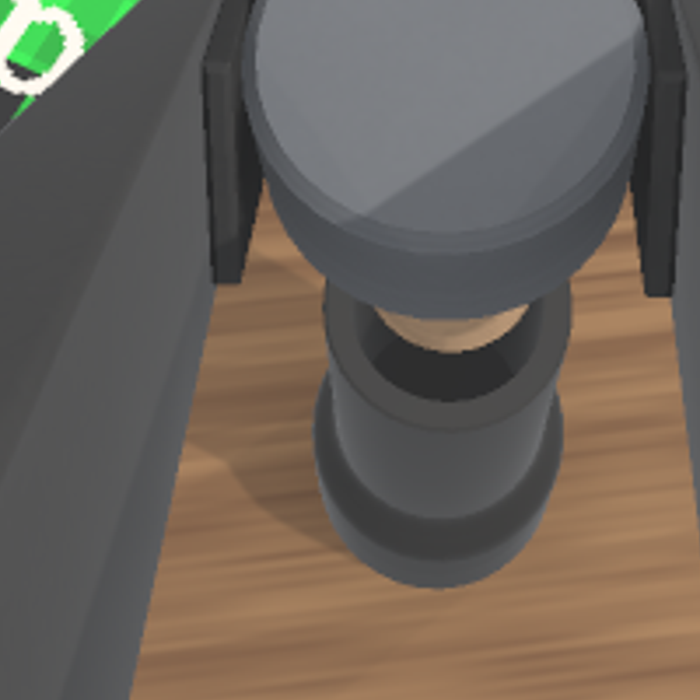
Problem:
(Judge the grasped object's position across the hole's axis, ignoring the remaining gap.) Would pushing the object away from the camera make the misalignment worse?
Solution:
No
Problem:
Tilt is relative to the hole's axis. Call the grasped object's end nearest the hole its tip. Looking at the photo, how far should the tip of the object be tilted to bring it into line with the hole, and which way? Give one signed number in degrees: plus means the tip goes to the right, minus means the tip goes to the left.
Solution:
-2°
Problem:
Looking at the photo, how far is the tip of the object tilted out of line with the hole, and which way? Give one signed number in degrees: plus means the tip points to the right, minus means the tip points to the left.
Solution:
2°
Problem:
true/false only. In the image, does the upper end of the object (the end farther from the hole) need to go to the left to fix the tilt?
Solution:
false
